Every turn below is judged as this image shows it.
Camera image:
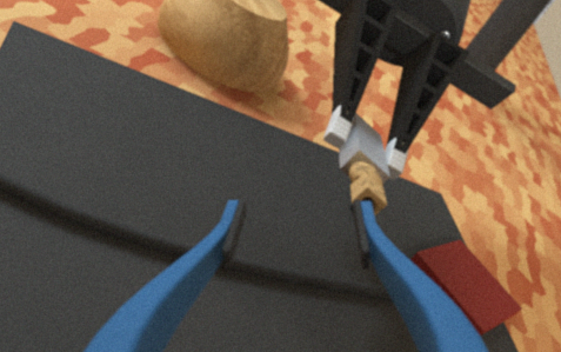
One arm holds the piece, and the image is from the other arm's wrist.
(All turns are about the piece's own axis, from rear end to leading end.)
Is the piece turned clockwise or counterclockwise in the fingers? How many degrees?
Clockwise, 11°
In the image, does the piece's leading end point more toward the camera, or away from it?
Toward
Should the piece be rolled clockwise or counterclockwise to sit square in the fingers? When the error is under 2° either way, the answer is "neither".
Counterclockwise
